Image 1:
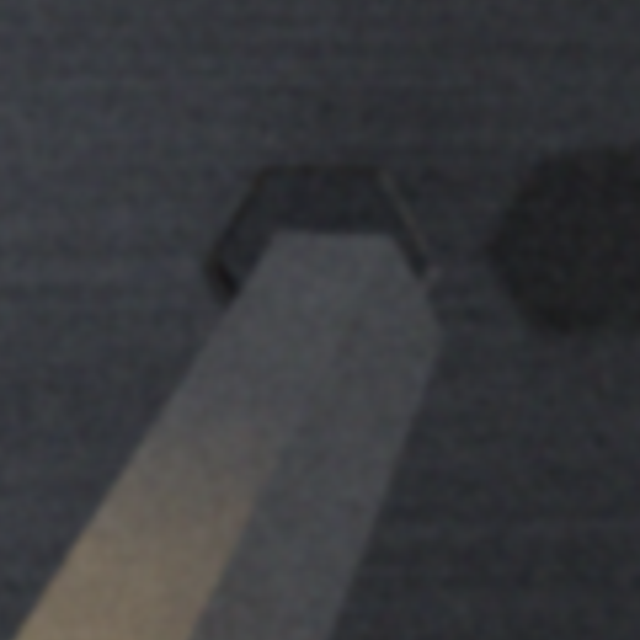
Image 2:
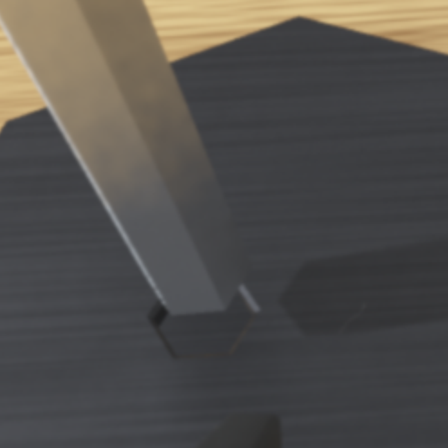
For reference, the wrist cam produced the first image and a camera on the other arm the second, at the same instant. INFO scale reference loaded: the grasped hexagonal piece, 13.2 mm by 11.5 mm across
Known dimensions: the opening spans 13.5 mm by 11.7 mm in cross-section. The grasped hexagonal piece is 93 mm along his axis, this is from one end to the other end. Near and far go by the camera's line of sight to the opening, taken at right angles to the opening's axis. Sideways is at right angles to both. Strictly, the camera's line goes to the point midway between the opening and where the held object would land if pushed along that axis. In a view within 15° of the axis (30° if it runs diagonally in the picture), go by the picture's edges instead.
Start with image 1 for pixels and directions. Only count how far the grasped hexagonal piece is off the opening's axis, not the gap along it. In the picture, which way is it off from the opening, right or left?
right

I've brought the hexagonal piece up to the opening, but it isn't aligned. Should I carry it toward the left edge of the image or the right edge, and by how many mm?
The left edge, 1.6 mm

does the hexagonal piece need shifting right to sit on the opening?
no

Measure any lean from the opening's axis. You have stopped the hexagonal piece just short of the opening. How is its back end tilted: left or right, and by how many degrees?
Left, 4°

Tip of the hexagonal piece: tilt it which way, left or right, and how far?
4° to the left
